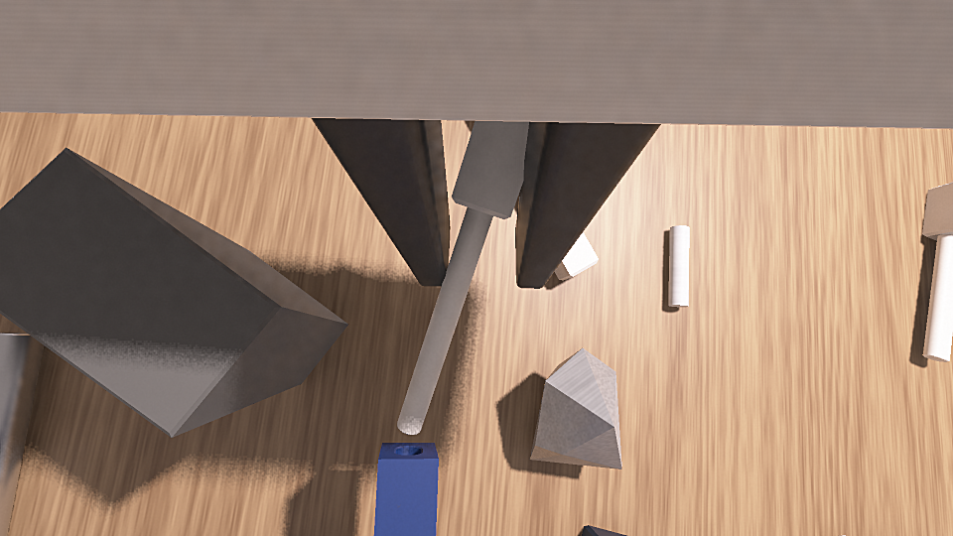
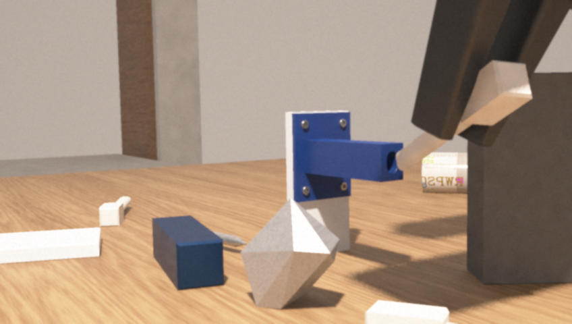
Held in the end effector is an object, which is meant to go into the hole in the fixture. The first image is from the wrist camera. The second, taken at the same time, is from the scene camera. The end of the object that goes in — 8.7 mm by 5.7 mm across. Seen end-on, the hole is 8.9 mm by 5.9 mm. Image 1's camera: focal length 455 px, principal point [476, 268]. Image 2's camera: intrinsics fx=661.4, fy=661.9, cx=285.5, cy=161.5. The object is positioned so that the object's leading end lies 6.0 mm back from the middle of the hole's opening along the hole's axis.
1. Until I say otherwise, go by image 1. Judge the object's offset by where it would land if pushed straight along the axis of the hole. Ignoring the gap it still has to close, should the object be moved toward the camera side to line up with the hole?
No
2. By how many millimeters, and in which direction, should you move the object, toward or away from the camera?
0.7 mm away from the camera
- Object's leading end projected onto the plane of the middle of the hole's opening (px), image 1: [408, 450]
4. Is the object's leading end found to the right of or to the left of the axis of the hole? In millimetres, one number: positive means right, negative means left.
0.0
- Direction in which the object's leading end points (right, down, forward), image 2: [-0.30, 0.34, 0.89]
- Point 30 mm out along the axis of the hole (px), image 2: [447, 166]
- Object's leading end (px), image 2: [402, 161]
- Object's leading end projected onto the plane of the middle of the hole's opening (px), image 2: [392, 160]
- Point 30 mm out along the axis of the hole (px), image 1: [414, 320]
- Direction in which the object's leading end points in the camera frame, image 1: [-0.31, 0.92, 0.23]
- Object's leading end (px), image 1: [410, 424]
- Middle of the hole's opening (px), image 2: [392, 162]
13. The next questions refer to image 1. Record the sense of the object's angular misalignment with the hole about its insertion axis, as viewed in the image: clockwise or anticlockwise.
clockwise
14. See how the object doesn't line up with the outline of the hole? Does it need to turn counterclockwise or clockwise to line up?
counterclockwise
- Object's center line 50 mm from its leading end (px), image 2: [468, 112]
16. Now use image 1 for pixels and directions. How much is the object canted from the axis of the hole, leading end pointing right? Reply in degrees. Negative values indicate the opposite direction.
-13.8
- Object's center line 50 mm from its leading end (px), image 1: [477, 220]
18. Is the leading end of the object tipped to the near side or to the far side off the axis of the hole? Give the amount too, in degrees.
Far side, 24.8°
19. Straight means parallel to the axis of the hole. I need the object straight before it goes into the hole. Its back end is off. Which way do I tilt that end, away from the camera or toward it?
Away from the camera.
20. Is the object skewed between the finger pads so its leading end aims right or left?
Left
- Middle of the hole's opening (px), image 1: [408, 450]
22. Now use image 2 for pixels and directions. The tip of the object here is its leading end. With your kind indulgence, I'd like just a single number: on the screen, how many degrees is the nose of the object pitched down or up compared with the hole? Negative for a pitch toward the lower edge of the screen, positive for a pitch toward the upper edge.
-22.2°
